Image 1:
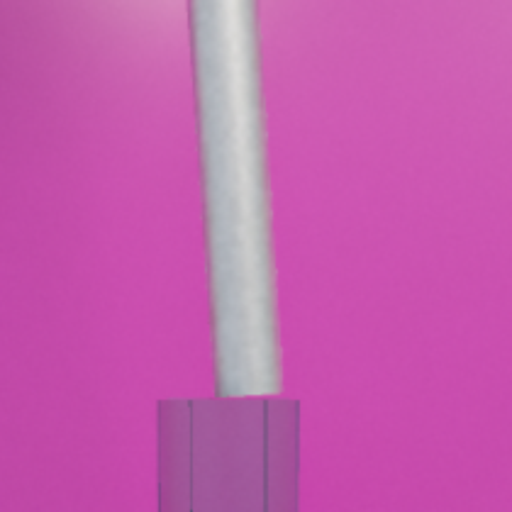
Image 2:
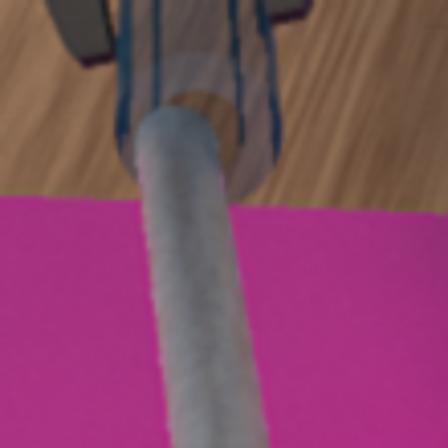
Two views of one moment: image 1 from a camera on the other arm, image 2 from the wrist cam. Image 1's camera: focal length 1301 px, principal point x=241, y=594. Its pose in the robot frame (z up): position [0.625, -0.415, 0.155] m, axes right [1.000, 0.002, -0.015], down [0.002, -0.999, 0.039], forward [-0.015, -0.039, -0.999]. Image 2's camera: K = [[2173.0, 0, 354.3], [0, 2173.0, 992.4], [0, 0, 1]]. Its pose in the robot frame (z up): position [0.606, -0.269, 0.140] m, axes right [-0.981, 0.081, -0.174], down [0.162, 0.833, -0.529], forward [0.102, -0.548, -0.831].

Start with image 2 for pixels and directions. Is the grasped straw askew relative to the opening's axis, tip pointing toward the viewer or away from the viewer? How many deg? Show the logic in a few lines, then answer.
If it were straight, the grasped straw would be seen about 29° from end-on
It's seen about 28° from end-on
Its tail end leans 29 - 28 = 1° toward the viewer, so its tip points away from the viewer
Answer: 1 degree away
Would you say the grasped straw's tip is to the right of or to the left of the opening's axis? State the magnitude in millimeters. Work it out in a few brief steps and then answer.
Tip at x=175, y=144, opening at x=198, y=133
Gap along the axis ≈ 0.3 mm
Pushed straight in, it lands at x=175, y=141
Its miss has a component of 23.1 px to the left
Scale that way ≈ 14.31 px/mm
Offset = 23.1 / 14.31 = 1.6 mm
Answer: 1.6 mm left
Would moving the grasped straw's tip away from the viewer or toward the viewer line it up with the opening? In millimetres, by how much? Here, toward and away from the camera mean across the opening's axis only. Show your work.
Image 2: tip at x=175, y=144, opening at x=198, y=133
Image 1: tip at x=249, y=395, opening at x=228, y=399
Let g be the gap along the axis, d the offset away from image 2's camera, and s the offset to the right in image 2
s ≈ -1.6 mm
In image 2 it looks 0.7 mm out along the axis: 0.47 g + 0.88 d + 0.01 s = 0.7
In image 1 it looks 0.3 mm out along the axis: 1.0 g + 0.01 d = 0.3
Solving: g = 0.3 mm, d = 0.7 mm
Answer: 0.7 mm toward
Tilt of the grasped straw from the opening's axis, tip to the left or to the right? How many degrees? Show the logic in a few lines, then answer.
Tip at x=175, y=144
30 mm back along its center line: x=212, y=391
If it were straight, that would be at x=179, y=395
The difference has a component of 33.4 px to the right
At about 16.38 px/mm, that's 33.4 / 16.38 = 2.0 mm
Its tail end leans asin(2.0 / 30) = 4° that way, so its tip points to the left
Answer: 4 degrees left
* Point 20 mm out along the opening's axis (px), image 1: x=227, y=146
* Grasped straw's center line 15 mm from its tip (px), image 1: x=236, y=207
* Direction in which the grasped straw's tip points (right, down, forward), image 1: [0.07, 0.99, 0.15]
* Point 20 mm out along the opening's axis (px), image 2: x=203, y=292
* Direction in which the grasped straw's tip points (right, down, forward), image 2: [-0.13, -0.76, 0.64]
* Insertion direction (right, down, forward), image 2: [-0.06, -0.76, 0.64]
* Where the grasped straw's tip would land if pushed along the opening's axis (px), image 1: x=249, y=399
